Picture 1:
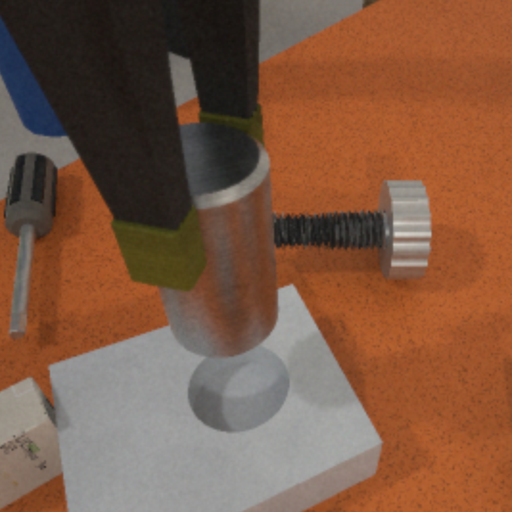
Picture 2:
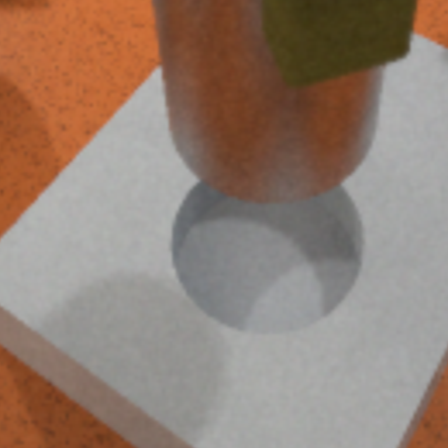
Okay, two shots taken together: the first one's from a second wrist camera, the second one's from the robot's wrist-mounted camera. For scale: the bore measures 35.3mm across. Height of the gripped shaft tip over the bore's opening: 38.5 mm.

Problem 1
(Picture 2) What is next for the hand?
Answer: It's lined up and straight, so slide it straight in.
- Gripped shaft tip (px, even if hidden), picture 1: (226, 316)
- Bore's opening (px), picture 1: (239, 384)
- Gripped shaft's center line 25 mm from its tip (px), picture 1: (215, 259)
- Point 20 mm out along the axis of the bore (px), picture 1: (233, 353)
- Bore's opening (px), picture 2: (267, 237)
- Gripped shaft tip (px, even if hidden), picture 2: (272, 116)
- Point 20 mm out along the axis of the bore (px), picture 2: (267, 178)
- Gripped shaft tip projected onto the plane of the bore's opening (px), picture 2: (272, 238)
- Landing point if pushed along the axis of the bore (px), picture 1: (238, 383)
